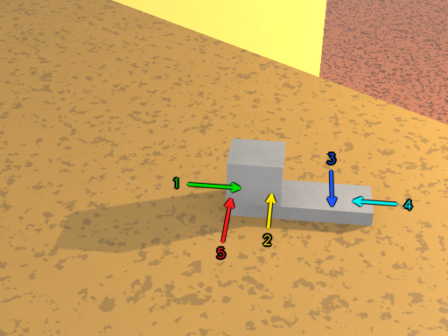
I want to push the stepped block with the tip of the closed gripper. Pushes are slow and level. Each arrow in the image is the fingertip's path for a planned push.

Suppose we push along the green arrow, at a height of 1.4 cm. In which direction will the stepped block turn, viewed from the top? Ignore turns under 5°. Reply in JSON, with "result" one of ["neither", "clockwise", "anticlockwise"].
{"result": "neither"}
